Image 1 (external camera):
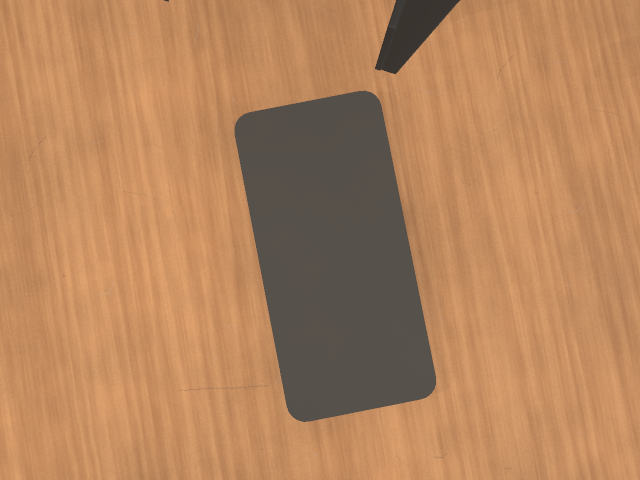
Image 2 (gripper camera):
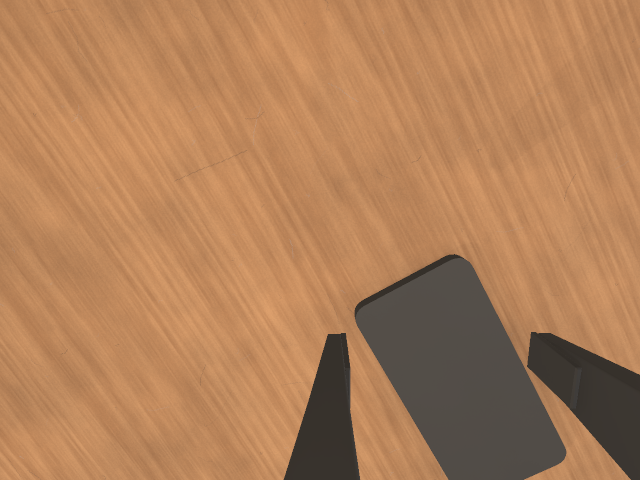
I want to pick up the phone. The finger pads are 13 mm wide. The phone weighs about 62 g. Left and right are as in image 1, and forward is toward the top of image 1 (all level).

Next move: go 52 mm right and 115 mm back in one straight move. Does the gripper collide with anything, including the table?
No.
